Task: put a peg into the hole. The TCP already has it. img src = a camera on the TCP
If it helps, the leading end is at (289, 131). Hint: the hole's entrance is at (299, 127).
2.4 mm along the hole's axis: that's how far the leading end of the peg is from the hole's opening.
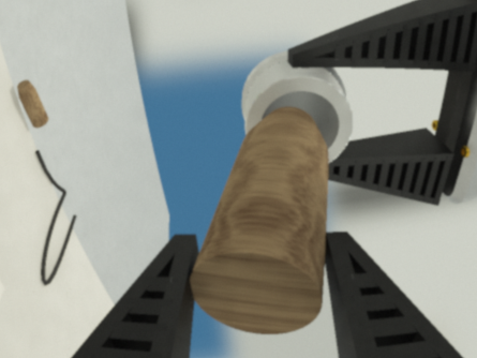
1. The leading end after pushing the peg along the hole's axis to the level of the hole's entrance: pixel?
(289, 128)
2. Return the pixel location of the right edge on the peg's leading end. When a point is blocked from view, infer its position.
(317, 128)
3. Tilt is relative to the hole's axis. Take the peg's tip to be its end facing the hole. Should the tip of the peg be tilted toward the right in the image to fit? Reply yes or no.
no
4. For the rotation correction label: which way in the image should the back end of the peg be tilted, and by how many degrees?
Right, 10°
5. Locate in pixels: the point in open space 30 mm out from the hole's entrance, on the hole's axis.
(312, 183)
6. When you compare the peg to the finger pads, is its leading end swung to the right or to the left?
Right
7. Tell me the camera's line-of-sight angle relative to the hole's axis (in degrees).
29
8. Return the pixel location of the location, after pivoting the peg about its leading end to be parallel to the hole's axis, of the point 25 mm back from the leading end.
(297, 177)
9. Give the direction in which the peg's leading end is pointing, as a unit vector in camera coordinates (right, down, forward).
[0.13, -0.55, 0.83]
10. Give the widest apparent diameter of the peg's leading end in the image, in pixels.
55
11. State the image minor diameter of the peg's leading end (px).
48
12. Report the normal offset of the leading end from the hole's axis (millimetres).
3.5
